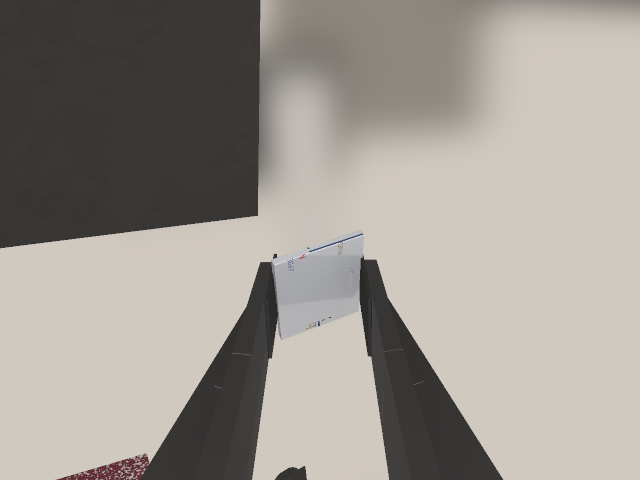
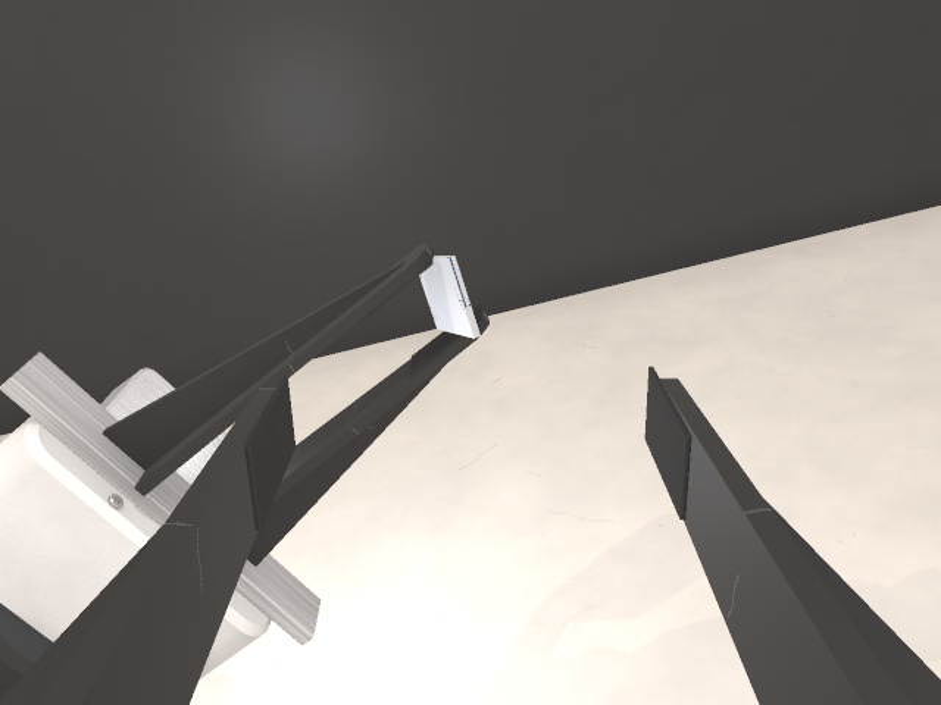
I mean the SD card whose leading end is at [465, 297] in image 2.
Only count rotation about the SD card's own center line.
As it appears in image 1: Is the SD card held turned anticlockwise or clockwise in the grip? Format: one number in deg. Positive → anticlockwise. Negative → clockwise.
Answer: 23
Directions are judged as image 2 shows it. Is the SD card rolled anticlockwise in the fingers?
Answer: no
